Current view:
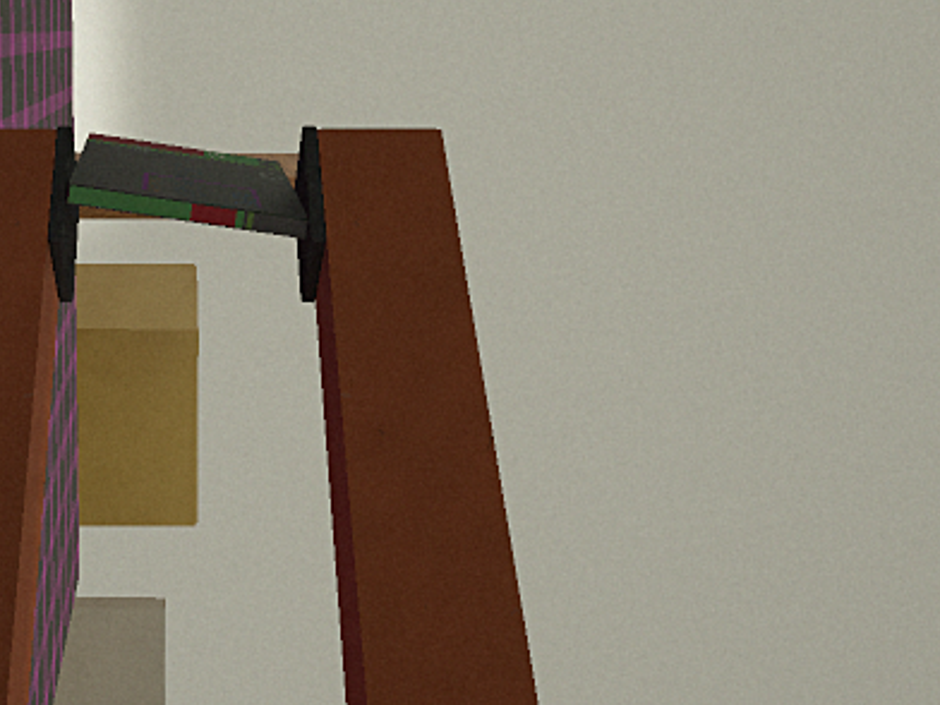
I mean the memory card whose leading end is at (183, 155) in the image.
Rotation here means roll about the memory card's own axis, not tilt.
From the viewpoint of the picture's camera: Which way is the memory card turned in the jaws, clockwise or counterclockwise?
Clockwise
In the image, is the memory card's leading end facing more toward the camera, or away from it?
Away
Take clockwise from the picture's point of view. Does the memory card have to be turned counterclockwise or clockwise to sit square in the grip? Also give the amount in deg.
Counterclockwise, 9.0°
